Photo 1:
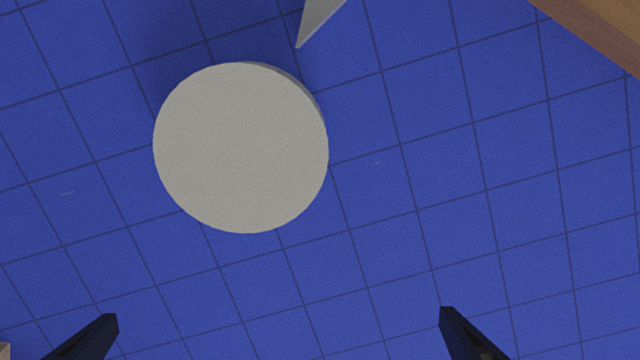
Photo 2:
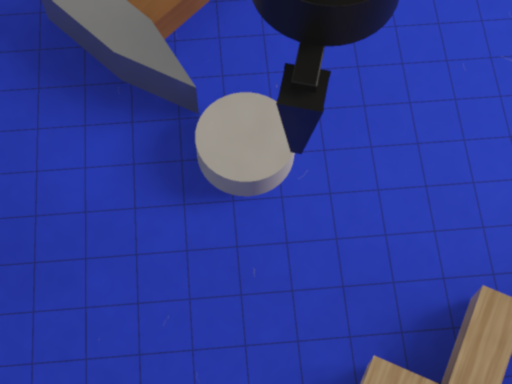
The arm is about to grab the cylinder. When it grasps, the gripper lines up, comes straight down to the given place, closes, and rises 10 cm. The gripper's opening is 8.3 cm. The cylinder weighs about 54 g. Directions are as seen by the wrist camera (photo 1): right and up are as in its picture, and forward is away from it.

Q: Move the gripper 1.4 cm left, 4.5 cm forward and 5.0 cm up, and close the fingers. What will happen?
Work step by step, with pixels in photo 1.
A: Open fingertips: (141, 143) and (366, 139)
Their height above the table: 1.0 cm
Way in: clear.
The fingers overlap it by 1.1 cm from their tips.
Width at the pads: 5.9 cm
Once gripped, the pads press on it head-on.
Weight: about 54 g
Center of mass: (246, 146), 0.2 cm horizontally from the middle of where it's gripped
The pads can hold that.
Answer: It's held firmly, and lifts cleanly.
